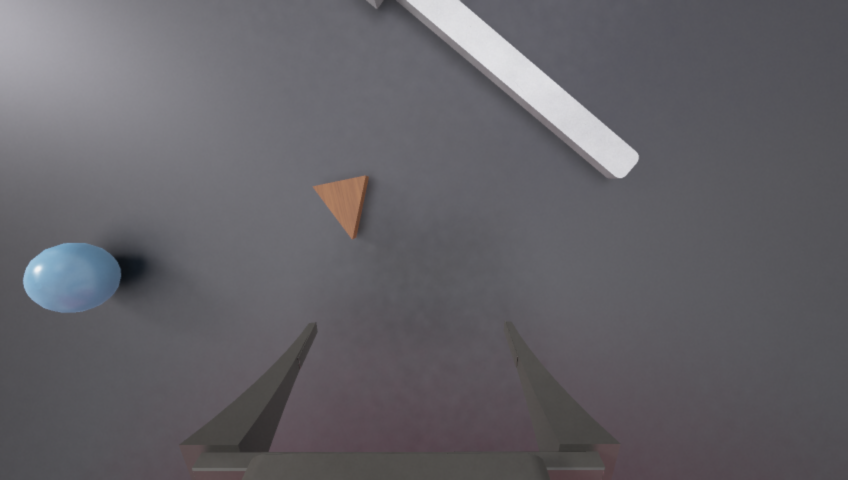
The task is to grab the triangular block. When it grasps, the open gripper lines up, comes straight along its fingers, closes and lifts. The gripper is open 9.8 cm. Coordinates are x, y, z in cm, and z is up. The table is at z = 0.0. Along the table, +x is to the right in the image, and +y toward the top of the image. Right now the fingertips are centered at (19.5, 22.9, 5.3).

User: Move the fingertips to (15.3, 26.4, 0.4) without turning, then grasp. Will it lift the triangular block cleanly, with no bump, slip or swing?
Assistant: No

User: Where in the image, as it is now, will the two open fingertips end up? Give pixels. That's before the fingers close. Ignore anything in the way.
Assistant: (274, 249) and (424, 247)

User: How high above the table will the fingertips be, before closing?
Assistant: 0.4 cm

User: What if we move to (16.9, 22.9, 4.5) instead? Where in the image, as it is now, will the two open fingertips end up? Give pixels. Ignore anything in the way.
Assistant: (273, 321) and (452, 320)

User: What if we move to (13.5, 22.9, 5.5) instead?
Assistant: (201, 327) and (388, 326)

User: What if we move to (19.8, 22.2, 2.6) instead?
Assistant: (336, 323) and (499, 321)

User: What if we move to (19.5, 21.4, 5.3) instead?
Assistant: (318, 354) and (503, 353)

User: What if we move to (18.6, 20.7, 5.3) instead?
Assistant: (302, 367) and (486, 366)

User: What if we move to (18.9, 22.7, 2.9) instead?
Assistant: (318, 317) and (484, 315)

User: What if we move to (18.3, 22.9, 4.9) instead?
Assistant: (296, 324) and (479, 322)

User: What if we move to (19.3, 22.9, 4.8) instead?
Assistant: (315, 323) and (497, 322)
